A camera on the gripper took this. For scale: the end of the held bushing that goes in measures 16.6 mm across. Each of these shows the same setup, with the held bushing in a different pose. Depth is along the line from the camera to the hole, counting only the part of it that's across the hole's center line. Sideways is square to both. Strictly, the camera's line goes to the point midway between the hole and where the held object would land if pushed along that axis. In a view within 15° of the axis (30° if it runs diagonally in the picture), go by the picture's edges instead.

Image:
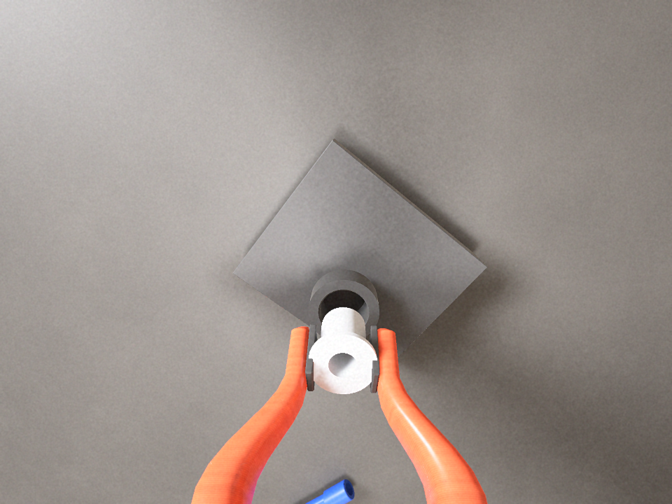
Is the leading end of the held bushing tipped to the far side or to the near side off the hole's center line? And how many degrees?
0.0°
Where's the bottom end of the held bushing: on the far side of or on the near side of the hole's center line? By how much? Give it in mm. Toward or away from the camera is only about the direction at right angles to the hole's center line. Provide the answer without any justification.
0.0 mm
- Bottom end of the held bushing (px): x=343, y=326
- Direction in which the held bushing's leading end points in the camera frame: [0.02, -0.31, 0.95]

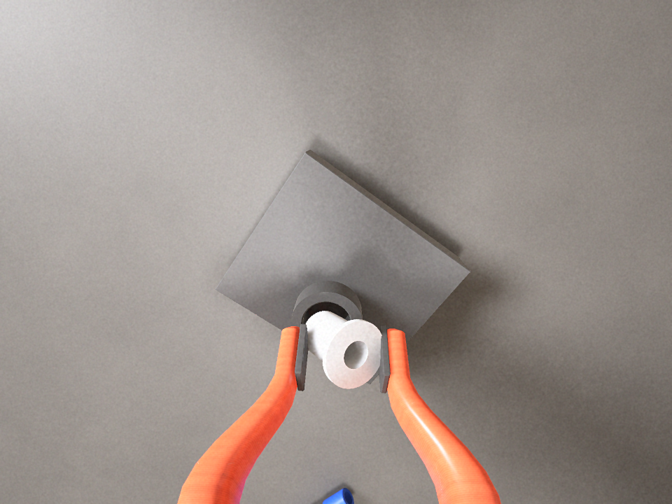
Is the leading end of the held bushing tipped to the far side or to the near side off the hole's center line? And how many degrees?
Far side, 14.9°
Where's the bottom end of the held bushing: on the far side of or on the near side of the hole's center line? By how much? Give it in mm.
Near side, 2.7 mm
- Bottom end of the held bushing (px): x=322, y=332
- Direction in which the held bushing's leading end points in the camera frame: [-0.50, -0.11, 0.86]

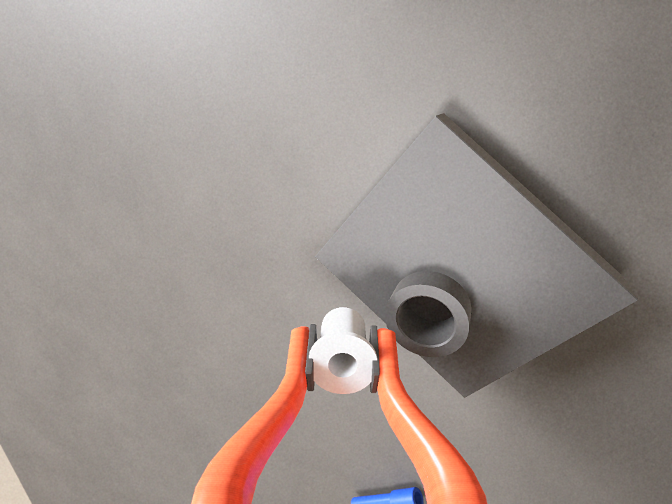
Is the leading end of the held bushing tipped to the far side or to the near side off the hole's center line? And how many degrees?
Far side, 11.8°
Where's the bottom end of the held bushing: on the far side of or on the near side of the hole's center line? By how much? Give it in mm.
Far side, 17.3 mm
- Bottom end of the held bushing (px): x=343, y=326
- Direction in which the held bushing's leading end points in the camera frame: [0.02, -0.31, 0.95]

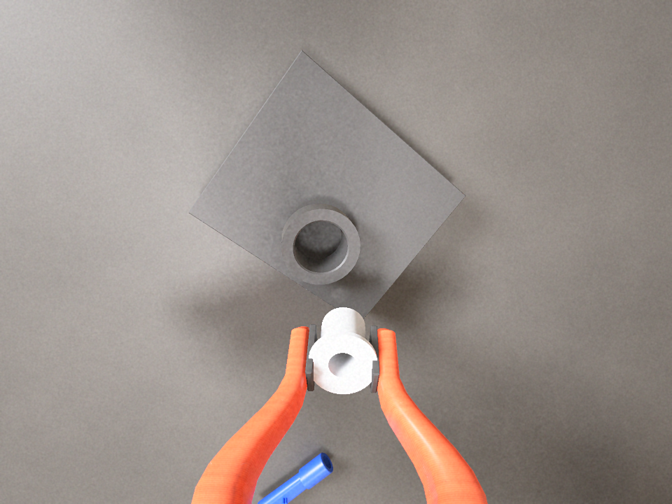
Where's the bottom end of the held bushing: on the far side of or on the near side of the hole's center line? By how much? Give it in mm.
Far side, 30.9 mm
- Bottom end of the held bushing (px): x=343, y=326
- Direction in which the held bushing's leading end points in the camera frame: [0.02, -0.31, 0.95]

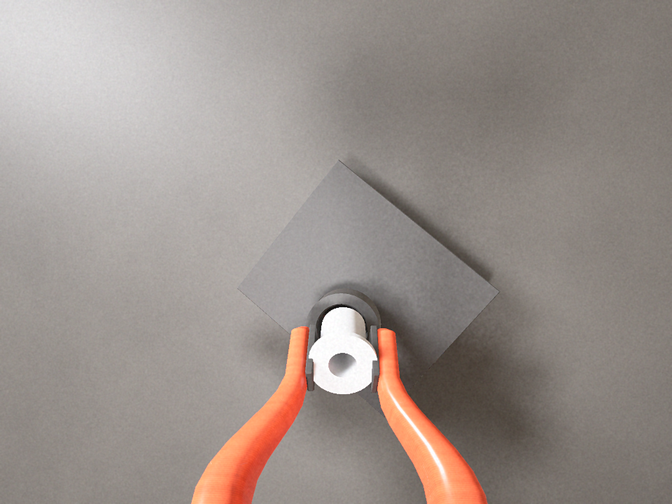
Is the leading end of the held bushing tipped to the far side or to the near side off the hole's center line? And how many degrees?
Near side, 10.4°
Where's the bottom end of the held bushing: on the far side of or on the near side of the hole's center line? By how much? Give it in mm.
Near side, 2.4 mm
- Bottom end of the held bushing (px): x=343, y=326
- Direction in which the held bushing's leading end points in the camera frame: [0.02, -0.31, 0.95]

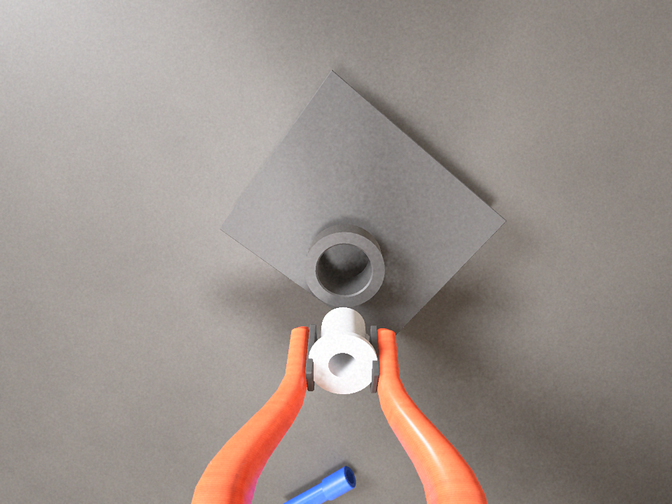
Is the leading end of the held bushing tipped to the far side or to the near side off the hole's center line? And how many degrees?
0.0°
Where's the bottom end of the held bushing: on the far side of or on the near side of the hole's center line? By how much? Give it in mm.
Far side, 22.8 mm
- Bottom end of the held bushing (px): x=343, y=326
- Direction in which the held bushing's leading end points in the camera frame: [0.02, -0.31, 0.95]

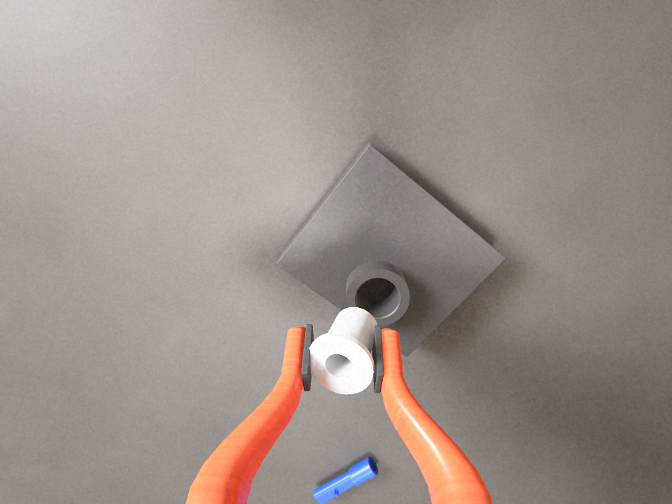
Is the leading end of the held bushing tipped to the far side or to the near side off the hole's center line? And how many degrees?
Near side, 1.0°
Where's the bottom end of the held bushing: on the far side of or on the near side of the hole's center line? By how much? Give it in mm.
Near side, 3.9 mm
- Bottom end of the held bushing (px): x=356, y=326
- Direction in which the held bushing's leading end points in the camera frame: [0.27, -0.34, 0.90]

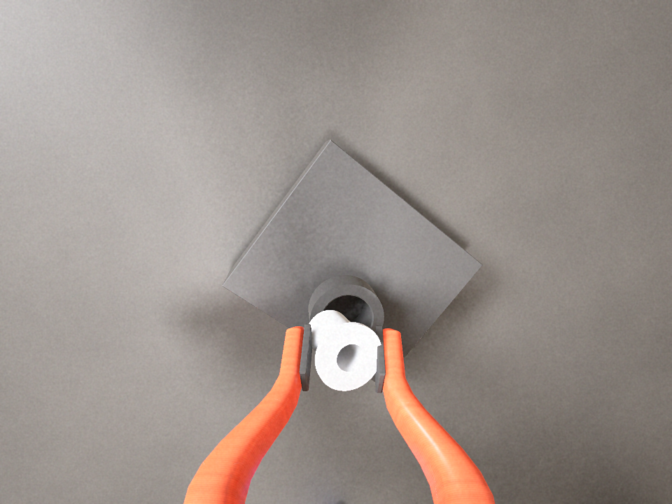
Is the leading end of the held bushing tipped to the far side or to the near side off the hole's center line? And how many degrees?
Far side, 1.8°
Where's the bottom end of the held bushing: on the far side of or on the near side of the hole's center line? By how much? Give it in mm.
Far side, 0.4 mm
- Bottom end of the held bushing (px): x=328, y=330
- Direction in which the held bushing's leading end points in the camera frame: [-0.34, -0.15, 0.93]
